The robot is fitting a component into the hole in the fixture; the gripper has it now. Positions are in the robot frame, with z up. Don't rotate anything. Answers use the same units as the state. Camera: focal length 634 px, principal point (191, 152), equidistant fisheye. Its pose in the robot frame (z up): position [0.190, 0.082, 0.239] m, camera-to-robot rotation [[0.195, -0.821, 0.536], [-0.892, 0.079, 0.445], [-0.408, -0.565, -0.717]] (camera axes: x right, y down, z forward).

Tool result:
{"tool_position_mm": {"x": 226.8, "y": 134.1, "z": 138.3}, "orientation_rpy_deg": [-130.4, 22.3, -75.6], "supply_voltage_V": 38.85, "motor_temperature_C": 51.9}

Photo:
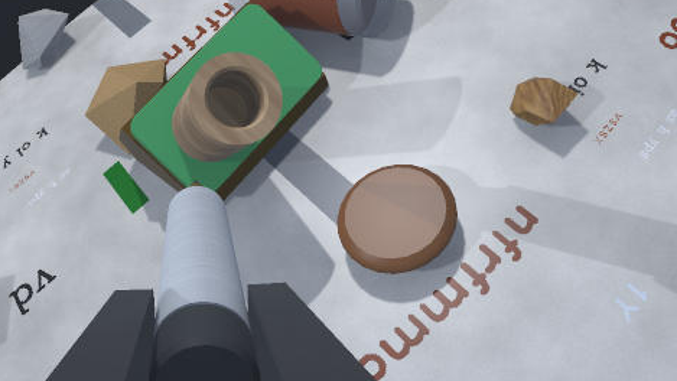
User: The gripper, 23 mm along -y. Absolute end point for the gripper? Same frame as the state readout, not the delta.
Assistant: {"x": 226.8, "y": 111.1, "z": 138.3}
